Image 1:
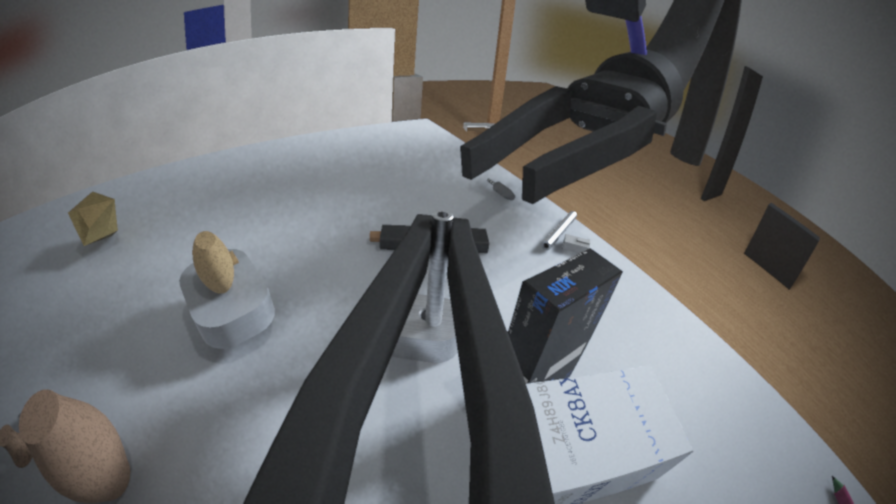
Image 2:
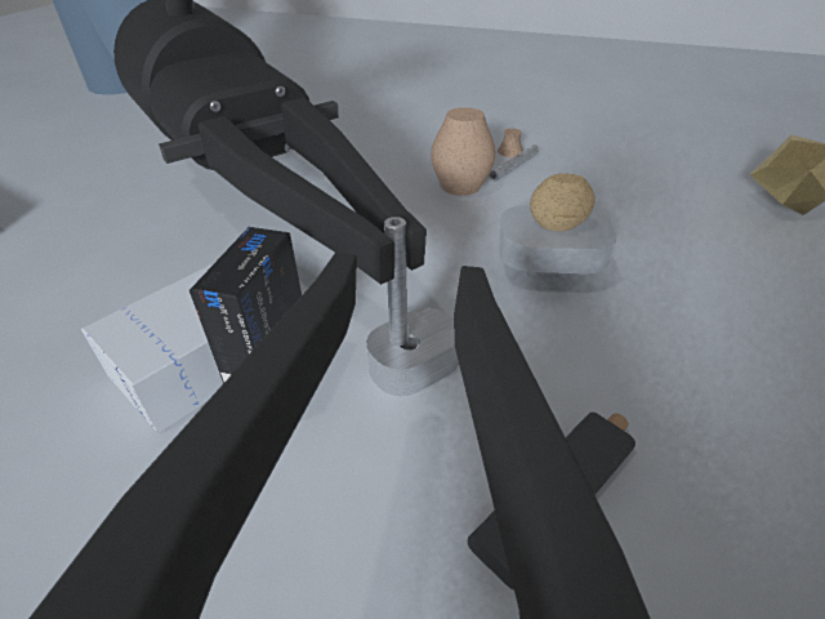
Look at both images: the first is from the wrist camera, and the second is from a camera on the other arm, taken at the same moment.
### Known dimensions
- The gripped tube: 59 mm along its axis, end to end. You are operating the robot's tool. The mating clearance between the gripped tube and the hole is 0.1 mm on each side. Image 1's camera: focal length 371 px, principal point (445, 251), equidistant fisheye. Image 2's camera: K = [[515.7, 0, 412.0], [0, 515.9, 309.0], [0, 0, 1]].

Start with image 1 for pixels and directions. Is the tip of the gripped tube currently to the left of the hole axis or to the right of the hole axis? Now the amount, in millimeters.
2 mm right

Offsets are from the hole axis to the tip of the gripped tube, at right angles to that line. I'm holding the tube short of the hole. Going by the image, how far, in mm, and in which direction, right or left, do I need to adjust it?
2 mm, left

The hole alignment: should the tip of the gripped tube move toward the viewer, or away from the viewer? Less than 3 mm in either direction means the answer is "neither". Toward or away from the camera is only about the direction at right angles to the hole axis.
Away

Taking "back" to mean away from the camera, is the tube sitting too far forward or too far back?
too far forward

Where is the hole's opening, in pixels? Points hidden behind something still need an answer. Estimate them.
(428, 314)

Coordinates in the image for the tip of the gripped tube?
(433, 320)

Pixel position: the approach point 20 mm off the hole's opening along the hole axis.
(431, 283)

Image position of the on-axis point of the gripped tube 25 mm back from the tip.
(436, 281)

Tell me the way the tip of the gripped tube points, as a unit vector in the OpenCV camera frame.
[-0.08, 0.80, 0.60]

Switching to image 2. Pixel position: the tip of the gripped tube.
(398, 339)

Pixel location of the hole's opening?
(409, 342)

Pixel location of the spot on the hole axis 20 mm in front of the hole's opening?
(408, 307)

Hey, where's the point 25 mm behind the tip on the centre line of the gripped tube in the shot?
(397, 295)

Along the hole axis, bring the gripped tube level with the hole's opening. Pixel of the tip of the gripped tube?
(398, 339)

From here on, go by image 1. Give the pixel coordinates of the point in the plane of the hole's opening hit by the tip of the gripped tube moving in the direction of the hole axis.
(433, 320)

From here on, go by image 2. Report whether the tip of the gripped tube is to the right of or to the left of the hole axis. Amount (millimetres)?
4 mm left

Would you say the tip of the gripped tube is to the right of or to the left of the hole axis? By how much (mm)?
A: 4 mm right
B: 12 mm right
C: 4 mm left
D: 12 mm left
C
